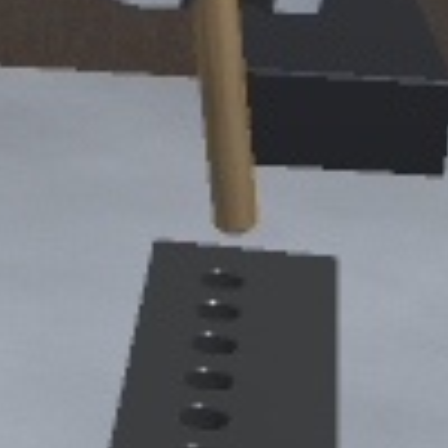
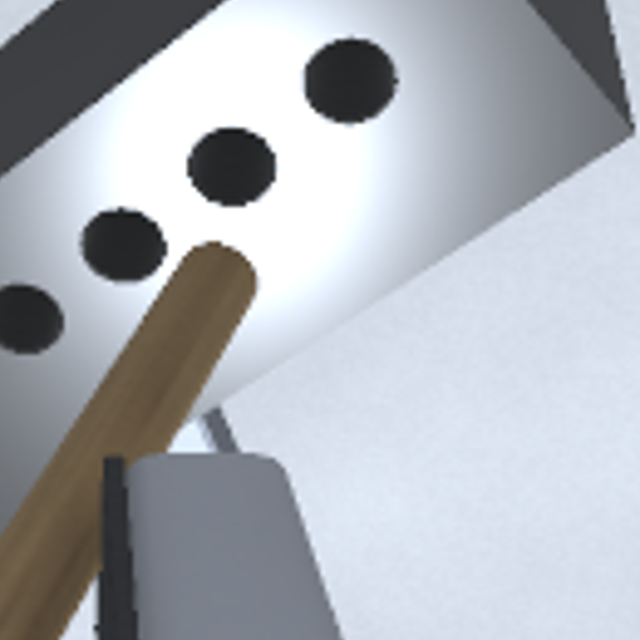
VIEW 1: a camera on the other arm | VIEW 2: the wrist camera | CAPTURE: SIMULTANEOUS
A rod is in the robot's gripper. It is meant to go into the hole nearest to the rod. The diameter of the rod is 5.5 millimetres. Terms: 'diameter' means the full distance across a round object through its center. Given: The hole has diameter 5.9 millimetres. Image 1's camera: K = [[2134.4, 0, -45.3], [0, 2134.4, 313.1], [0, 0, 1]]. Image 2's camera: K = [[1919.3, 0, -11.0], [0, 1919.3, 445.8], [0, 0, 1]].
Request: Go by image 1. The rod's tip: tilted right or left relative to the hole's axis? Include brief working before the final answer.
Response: Tip at (236, 227)
20 mm back along its center line: (221, 80)
If it were straight, that would be at (252, 73)
The difference has a component of 29.2 px left
At about 8.38 px/mm, that's 29.2 / 8.38 = 3.5 mm
Its tail end leans asin(3.5 / 20) = 10° that way, so its tip points right
So: right
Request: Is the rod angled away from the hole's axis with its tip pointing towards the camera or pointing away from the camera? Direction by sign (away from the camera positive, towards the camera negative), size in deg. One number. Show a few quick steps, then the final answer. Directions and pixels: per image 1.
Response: If it were straight, the rod would be seen about 69° from end-on
It's seen about 62° from end-on
Its tail end leans 69 - 62 = 7° towards the camera, so its tip points away from the camera
So: 7
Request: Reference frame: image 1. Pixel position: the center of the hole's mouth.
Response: (217, 310)
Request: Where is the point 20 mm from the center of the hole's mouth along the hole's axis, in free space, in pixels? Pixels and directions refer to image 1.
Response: (232, 162)
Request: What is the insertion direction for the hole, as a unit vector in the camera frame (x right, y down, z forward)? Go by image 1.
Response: [-0.04, 0.91, 0.40]
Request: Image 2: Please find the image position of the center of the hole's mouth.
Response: (232, 167)
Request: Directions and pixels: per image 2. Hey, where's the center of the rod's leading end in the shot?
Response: (221, 273)
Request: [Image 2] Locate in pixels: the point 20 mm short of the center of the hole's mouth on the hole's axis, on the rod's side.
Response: (211, 317)
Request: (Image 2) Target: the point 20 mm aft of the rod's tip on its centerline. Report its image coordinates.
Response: (126, 428)
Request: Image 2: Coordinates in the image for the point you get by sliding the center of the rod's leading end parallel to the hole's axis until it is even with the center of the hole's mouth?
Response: (232, 187)
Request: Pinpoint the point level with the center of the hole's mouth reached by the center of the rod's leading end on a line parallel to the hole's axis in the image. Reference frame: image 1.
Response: (227, 314)
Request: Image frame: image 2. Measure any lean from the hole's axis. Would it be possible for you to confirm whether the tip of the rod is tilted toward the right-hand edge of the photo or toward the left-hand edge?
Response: It is tilted toward the right-hand edge.
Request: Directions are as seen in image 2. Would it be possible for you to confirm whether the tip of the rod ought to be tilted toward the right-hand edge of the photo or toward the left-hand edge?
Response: It ought to be tilted toward the left-hand edge.
